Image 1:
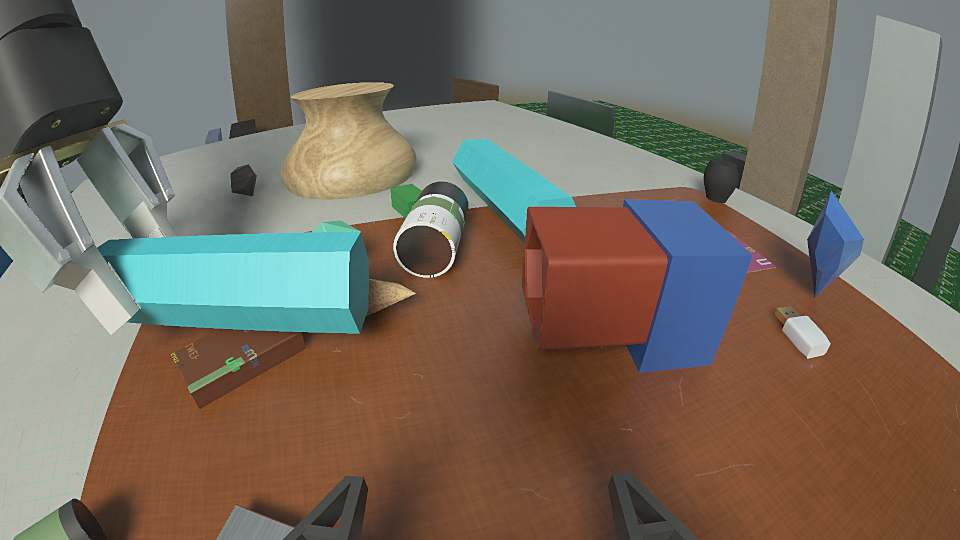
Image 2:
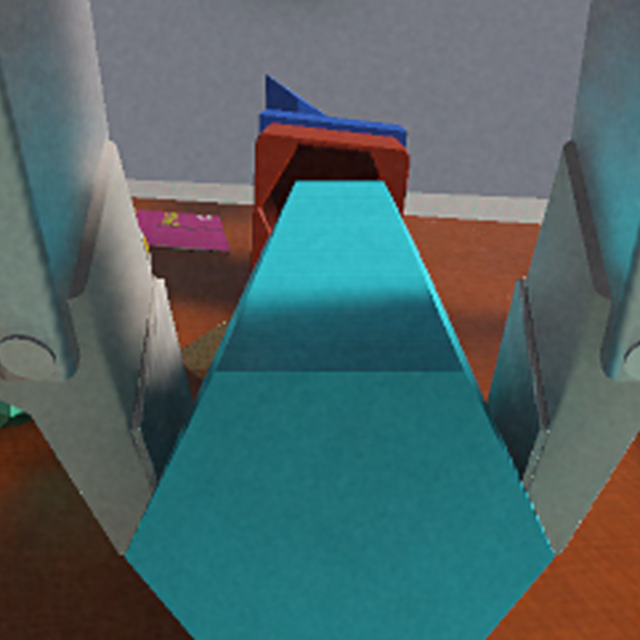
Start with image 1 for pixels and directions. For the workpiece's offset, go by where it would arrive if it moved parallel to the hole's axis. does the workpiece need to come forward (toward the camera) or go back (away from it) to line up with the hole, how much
back, 2.3 mm
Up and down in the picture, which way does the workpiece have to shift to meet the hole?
Up
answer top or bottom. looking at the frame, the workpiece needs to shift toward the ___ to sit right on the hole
top
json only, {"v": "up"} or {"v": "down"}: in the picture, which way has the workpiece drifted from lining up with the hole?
{"v": "down"}
